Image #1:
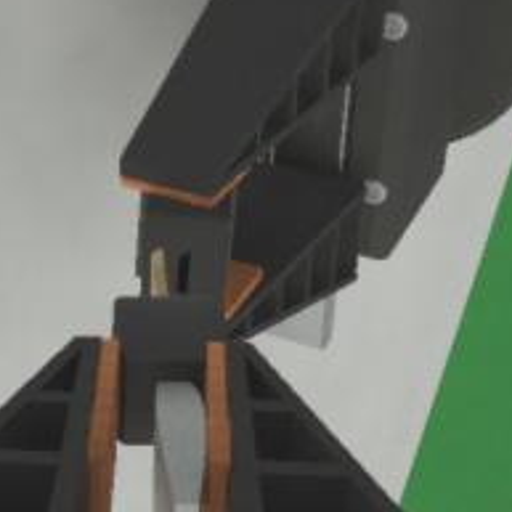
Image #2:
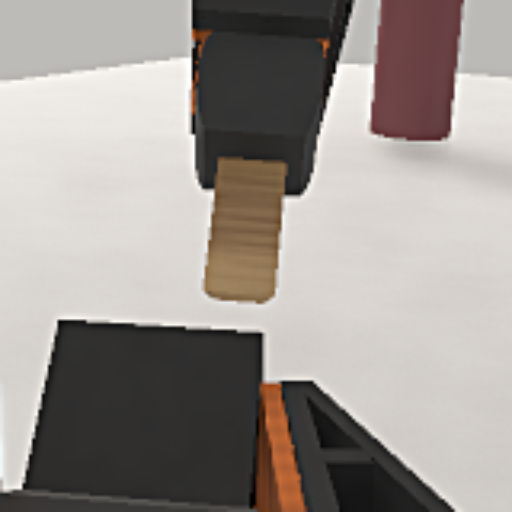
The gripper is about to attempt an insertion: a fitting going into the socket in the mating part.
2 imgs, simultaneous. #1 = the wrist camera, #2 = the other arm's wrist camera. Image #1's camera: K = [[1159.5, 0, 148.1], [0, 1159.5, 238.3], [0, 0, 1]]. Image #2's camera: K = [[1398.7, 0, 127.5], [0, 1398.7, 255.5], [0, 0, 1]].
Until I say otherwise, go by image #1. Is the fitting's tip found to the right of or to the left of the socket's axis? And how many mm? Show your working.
Leading end at (155, 271), socket at (183, 274)
Gap along the axis ≈ 11.7 mm
Pushed straight in, it lands at (159, 234)
Its miss has a component of 26.6 px to the left
Scale that way ≈ 7.14 px/mm
Offset = 26.6 / 7.14 = 3.7 mm
Answer: 3.7 mm left
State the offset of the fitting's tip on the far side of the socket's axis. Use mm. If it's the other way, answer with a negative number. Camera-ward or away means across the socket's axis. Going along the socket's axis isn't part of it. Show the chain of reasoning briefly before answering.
Image #1: leading end at (155, 271), socket at (183, 274)
Image #2: leading end at (238, 298), socket at (163, 365)
Let g be the gap along the axis, d the offset away from image #1's camera, and s the offset to the right in image #1
s ≈ -3.7 mm
In image #1 it looks -0.2 mm out along the axis: 0.44 g + 0.9 d + 0.02 s = -0.2
In image #2 it looks 7.5 mm out along the axis: 0.79 g - 0.08 d + 0.61 s = 7.5
Solving: g = 11.8 mm, d = -5.9 mm
Answer: -5.9
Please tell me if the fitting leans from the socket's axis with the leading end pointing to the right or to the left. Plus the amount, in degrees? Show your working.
Leading end at (155, 271)
30 mm back along its center line: (170, 393)
If it were straight, that would be at (143, 393)
The difference has a component of 26.9 px to the right
At about 9.41 px/mm, that's 26.9 / 9.41 = 2.9 mm
Its back end leans asin(2.9 / 30) = 6° that way, so its leading end points to the left
Answer: 6° left
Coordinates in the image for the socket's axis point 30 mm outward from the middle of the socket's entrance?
(177, 385)
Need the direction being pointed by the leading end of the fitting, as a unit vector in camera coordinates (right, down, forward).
[-0.04, -0.41, 0.91]
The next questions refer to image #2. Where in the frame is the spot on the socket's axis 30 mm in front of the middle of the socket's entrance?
(196, 138)
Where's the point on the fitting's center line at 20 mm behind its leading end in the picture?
(254, 143)
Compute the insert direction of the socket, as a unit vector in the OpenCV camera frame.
[-0.13, 0.73, -0.67]
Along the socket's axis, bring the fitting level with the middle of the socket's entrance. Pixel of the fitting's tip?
(228, 394)
